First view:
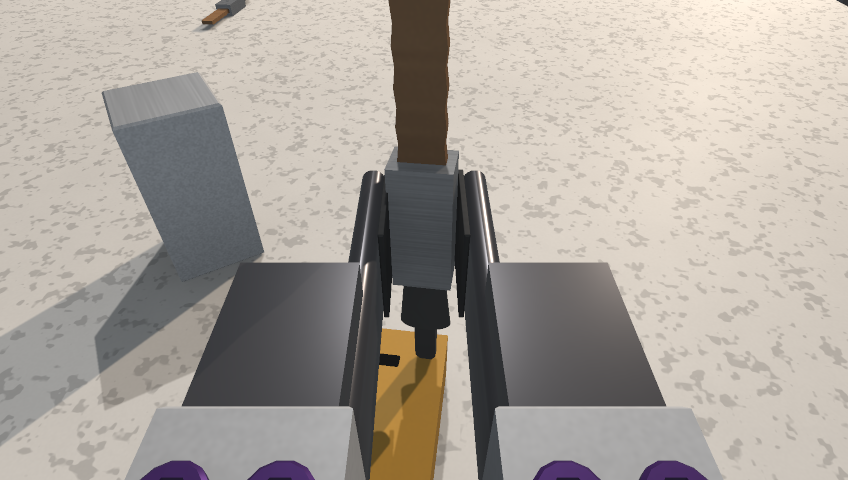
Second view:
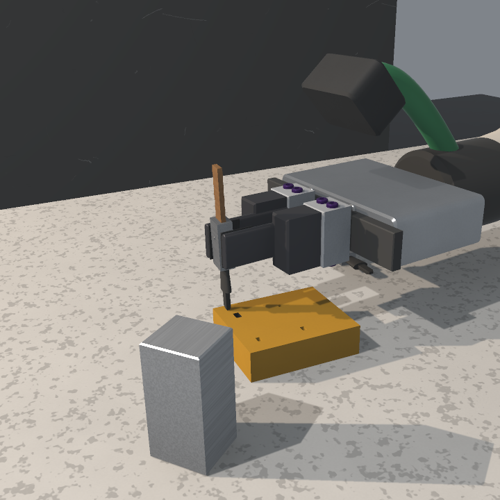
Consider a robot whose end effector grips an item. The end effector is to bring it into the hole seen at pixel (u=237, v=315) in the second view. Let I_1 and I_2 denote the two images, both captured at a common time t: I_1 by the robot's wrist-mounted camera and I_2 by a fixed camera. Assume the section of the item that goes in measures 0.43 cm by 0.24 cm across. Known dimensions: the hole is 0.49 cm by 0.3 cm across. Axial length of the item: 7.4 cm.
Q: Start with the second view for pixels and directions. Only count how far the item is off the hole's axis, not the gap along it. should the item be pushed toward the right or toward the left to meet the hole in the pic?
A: toward the right
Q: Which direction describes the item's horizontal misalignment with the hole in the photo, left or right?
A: Left
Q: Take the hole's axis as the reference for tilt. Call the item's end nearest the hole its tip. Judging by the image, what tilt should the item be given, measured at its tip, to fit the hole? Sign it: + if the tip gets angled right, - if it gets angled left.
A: -2°
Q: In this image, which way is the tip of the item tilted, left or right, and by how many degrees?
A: Right, 2 degrees
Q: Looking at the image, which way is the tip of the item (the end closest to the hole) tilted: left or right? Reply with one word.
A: right
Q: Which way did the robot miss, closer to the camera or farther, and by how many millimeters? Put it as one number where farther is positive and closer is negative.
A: +7 mm
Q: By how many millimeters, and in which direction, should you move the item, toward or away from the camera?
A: 7 mm toward the camera
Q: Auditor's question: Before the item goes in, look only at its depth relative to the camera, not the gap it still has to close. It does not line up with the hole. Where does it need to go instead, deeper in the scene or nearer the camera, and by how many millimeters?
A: Nearer the camera, 7 mm
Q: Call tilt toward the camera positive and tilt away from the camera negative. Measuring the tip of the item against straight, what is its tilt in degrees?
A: -2°
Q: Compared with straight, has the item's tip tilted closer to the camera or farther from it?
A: Farther from the camera.
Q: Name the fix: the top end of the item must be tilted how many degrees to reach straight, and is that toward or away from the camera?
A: 2 degrees away from the camera
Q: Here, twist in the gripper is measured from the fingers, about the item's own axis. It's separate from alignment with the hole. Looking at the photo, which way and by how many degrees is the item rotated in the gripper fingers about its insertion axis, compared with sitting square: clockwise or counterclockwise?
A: clockwise, 9°
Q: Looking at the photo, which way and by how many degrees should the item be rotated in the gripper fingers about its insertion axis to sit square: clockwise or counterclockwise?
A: counterclockwise, 9°
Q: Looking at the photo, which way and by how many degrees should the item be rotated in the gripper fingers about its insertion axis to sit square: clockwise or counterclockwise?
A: counterclockwise, 9°
